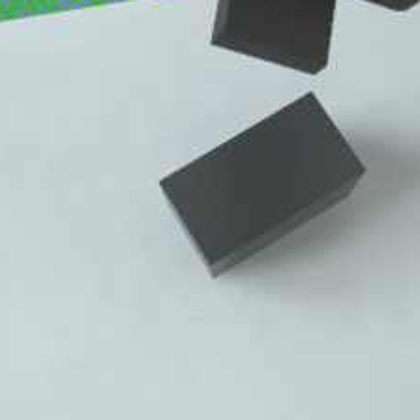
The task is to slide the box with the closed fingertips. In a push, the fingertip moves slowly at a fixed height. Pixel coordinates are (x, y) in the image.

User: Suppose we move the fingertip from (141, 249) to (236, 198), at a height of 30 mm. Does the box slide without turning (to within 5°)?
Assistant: Yes.

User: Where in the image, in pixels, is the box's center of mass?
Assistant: (260, 189)

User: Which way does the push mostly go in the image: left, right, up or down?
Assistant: right
